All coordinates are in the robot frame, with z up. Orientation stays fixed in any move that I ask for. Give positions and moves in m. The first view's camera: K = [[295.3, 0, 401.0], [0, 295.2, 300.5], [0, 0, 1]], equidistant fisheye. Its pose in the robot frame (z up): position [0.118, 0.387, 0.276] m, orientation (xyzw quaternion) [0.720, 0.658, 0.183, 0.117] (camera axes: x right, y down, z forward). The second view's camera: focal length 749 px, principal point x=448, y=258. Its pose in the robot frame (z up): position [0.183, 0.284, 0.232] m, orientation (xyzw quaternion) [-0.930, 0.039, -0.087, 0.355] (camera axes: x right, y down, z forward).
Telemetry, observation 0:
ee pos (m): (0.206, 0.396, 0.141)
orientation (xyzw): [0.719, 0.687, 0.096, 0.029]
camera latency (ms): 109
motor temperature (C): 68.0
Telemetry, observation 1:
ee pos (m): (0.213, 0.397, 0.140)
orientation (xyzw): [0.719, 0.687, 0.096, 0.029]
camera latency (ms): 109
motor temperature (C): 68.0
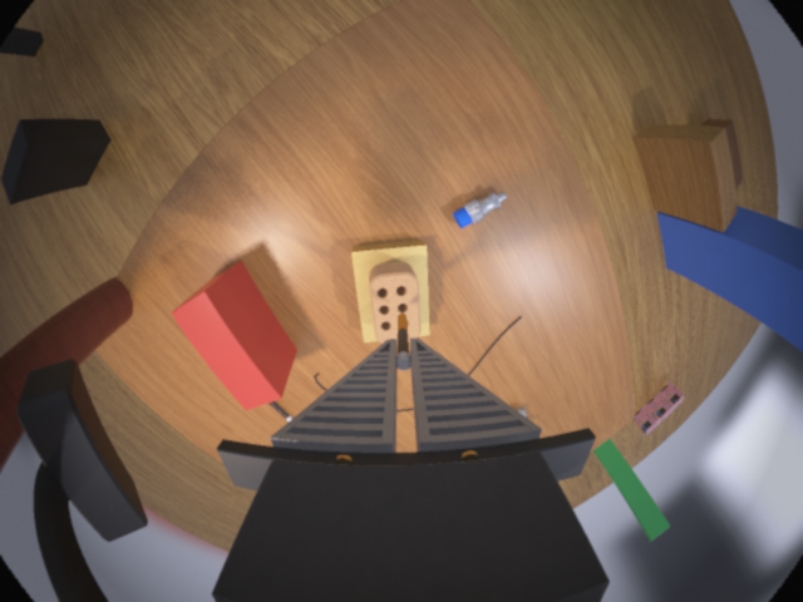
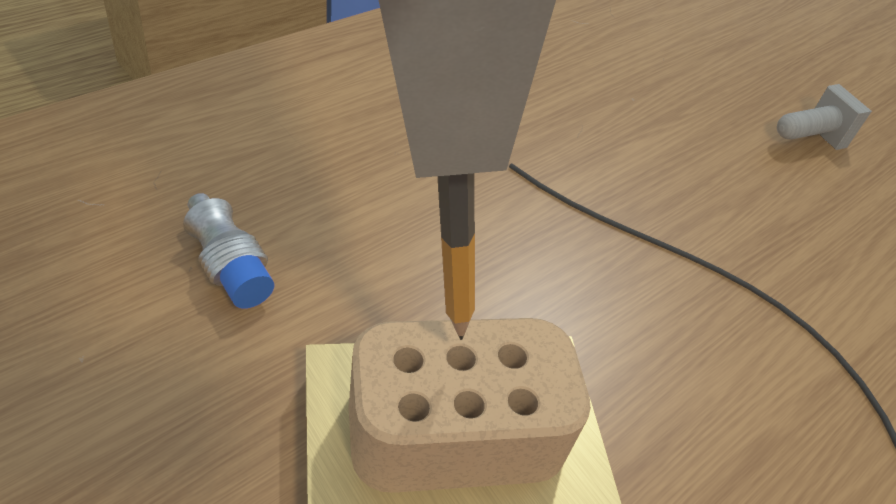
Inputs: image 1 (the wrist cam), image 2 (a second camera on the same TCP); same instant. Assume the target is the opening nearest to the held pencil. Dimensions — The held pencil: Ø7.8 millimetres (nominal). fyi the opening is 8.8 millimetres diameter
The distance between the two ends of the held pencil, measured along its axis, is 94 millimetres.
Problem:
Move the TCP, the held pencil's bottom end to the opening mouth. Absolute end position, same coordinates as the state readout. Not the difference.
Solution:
(0.215, 0.399, 0.129)

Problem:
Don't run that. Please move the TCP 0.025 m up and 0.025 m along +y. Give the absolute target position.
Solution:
(0.213, 0.422, 0.165)

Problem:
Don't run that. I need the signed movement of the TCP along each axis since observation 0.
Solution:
(0.007, 0.001, -0.001)
